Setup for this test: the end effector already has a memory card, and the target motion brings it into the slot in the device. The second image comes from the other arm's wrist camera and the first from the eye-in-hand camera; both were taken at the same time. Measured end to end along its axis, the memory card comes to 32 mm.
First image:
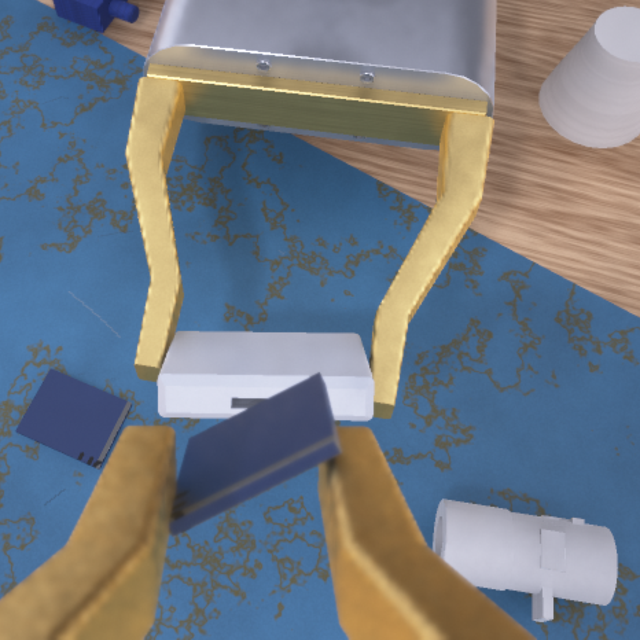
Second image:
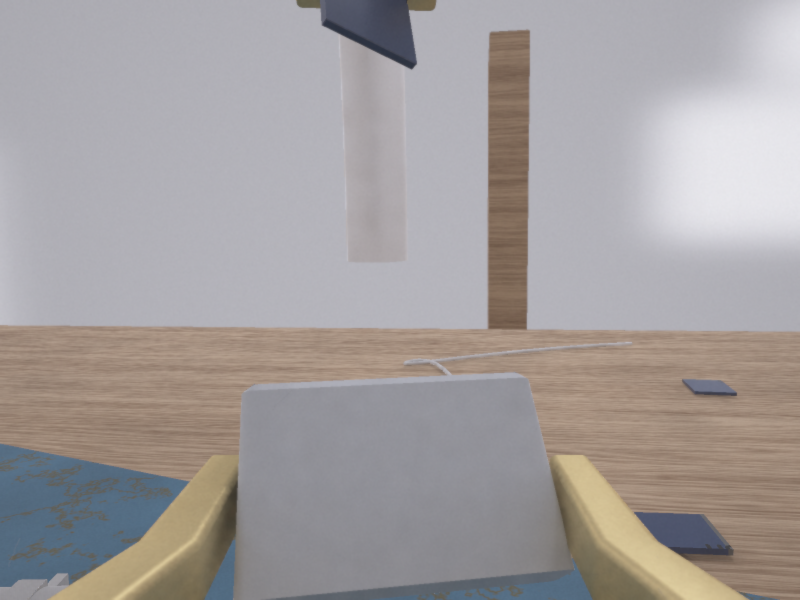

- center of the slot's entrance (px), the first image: [279, 403]
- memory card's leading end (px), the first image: [256, 410]
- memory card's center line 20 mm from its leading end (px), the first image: [254, 454]
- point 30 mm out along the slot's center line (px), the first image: [280, 459]
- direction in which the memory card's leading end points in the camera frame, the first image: [0.04, -0.09, 1.00]
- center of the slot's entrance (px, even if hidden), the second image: [367, 388]
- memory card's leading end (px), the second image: [371, 45]
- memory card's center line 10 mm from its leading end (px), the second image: [368, 15]
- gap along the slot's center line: 70.1 mm
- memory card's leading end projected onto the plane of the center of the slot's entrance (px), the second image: [405, 310]
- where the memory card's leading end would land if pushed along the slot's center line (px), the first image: [263, 294]
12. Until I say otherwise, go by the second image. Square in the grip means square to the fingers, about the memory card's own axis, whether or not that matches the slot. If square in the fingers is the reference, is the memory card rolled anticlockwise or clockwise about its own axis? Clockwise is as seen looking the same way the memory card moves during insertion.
anticlockwise
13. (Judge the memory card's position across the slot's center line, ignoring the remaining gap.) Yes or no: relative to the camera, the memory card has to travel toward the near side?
No
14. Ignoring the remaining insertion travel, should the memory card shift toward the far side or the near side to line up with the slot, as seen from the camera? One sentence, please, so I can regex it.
It should shift toward the far side.
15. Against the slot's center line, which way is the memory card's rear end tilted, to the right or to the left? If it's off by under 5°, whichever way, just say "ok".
ok
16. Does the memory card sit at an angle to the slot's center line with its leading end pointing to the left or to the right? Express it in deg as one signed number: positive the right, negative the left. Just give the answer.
0
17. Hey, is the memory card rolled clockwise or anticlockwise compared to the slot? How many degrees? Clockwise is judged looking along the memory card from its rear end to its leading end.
28° anticlockwise
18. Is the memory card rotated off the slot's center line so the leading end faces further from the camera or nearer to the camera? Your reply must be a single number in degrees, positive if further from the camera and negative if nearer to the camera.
6
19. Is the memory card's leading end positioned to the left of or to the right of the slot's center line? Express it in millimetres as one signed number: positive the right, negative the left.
8.1
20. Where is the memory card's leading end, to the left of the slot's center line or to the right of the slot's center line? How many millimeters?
8.1 mm right
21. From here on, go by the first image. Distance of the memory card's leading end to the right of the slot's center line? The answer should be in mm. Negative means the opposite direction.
-4.5
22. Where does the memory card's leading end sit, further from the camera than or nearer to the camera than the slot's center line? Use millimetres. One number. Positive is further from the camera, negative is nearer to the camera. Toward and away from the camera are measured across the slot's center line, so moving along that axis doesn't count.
-28.4
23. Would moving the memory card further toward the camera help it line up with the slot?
No
